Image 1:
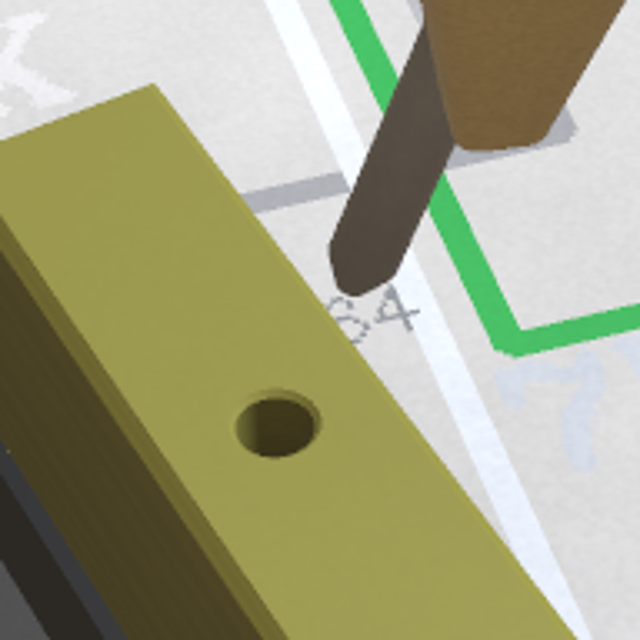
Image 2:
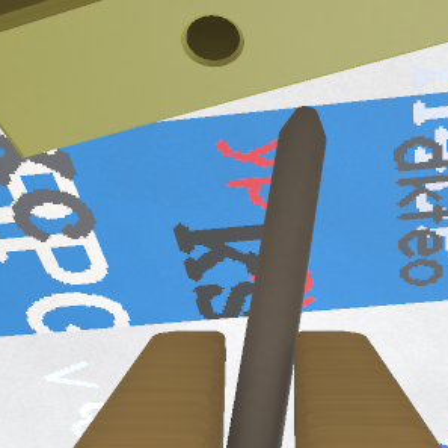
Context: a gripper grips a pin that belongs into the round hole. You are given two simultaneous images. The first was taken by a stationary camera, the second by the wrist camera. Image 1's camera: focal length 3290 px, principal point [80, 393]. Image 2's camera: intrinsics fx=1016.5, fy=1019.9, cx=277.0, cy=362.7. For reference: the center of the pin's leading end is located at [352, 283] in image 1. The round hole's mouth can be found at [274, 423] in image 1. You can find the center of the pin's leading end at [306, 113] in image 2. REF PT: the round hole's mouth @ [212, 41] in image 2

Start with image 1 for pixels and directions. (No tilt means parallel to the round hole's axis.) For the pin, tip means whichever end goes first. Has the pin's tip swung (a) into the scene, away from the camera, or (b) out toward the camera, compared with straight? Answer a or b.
a
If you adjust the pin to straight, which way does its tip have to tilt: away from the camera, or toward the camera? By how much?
Toward the camera, 6 degrees
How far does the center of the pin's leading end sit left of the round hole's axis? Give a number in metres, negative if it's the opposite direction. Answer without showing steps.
-0.0052
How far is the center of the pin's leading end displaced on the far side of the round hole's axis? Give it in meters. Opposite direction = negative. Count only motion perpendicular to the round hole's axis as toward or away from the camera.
+0.0099
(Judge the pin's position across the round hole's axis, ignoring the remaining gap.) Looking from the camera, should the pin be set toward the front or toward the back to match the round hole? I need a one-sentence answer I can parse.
It should be set toward the front.
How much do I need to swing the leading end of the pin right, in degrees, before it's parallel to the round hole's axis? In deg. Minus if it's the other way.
+16
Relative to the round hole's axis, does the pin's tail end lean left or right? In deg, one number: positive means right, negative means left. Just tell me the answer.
+16
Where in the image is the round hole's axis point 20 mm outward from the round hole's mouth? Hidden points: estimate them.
[266, 198]
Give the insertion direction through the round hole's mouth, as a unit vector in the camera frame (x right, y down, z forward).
[0.07, 0.67, 0.74]
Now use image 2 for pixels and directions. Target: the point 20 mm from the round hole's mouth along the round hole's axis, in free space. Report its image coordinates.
[204, 194]
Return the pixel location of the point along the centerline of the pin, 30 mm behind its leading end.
[261, 399]
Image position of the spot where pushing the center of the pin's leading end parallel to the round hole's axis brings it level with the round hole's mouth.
[306, 96]
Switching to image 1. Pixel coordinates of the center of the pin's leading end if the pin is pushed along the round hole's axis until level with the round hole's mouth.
[352, 309]
